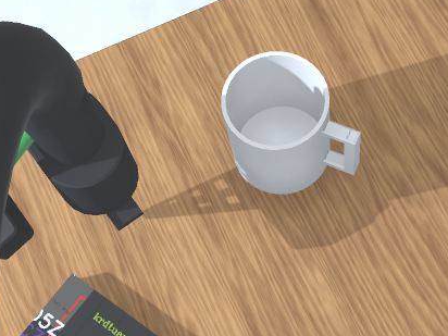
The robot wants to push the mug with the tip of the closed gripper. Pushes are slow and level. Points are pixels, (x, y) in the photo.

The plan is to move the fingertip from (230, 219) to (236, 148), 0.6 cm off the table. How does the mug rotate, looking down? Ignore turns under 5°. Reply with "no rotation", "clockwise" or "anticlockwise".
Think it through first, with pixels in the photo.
In the photo, it goes mostly up.
The center of mass is at (285, 131). Projected to the push's height, it's at (287, 148).
The push's line passes left of the center of mass.
Pushing up, left of the center of mass, turns it clockwise.
Answer: clockwise
